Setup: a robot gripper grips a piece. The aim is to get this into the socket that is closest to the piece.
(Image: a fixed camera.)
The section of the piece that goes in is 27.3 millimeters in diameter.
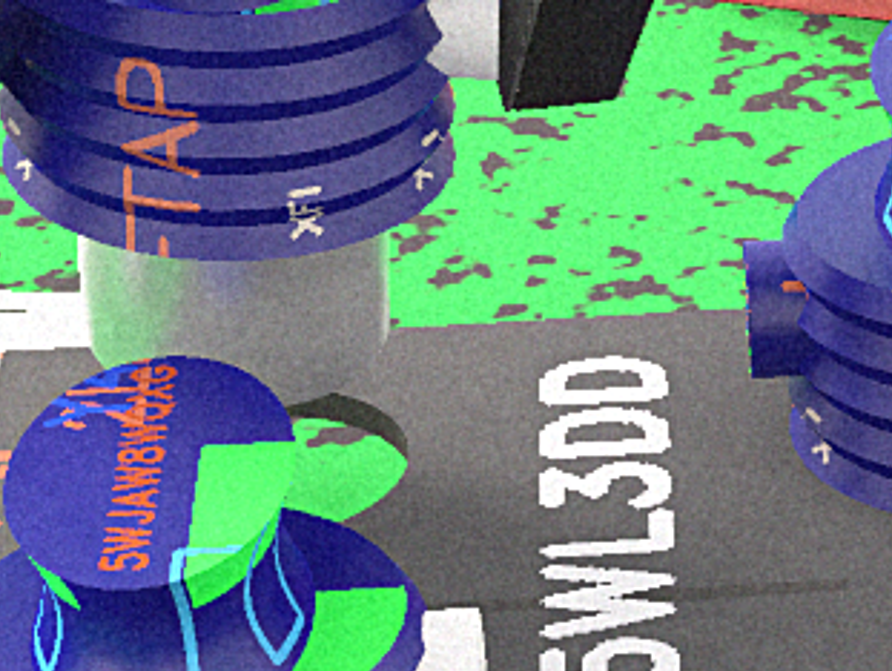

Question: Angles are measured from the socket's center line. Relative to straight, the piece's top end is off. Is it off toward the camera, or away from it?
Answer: toward
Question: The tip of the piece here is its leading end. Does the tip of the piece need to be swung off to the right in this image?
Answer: Yes.
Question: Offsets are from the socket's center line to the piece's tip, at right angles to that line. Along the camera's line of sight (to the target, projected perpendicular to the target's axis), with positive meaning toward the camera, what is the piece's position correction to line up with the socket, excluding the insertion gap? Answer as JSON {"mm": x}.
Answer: {"mm": -3}
